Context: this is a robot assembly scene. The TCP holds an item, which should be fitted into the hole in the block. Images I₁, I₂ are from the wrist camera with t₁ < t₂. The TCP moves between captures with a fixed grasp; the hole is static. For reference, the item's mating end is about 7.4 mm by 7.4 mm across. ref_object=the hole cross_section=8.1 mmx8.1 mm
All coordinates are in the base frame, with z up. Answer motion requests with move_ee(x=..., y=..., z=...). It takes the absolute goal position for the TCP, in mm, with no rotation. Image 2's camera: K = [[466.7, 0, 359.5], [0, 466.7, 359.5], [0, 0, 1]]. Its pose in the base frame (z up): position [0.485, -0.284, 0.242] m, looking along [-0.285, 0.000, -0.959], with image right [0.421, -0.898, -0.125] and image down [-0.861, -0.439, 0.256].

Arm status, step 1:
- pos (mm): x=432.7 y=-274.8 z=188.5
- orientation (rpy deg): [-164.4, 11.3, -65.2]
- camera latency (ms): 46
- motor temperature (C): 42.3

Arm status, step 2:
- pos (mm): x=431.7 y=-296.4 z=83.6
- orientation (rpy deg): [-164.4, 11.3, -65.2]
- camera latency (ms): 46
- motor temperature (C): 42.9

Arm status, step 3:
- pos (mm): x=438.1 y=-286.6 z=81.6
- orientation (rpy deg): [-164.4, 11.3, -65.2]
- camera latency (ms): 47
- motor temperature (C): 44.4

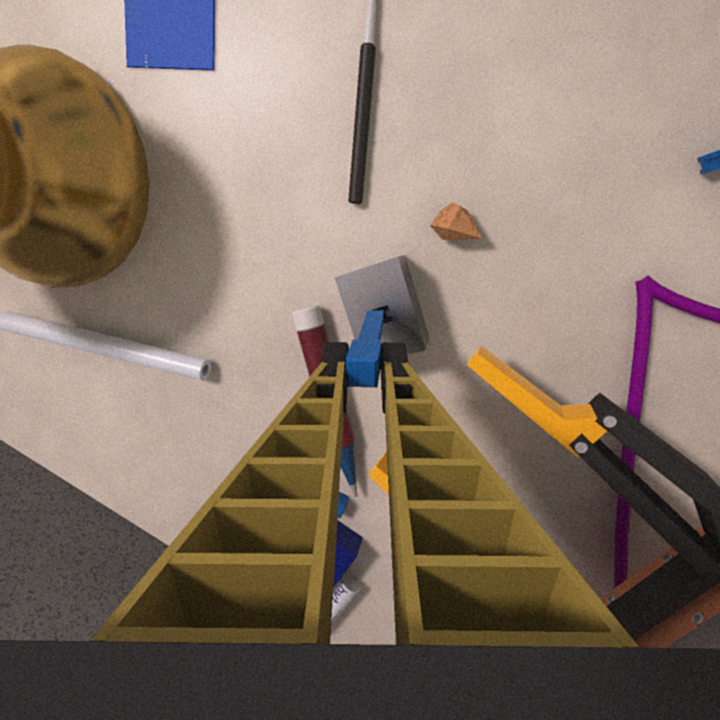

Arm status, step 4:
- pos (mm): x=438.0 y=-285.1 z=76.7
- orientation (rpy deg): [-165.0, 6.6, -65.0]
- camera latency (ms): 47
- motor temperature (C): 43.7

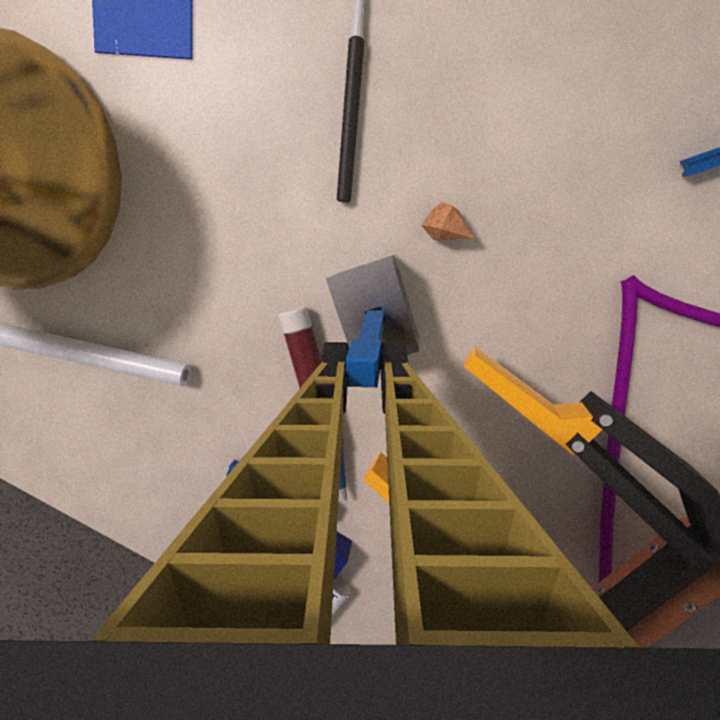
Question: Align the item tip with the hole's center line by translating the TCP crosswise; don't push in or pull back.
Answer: move_ee(x=437.9, y=-284.9, z=76.7)
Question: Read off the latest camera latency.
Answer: 47 ms
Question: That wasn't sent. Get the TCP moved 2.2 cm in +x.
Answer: move_ee(x=460.0, y=-285.1, z=76.7)
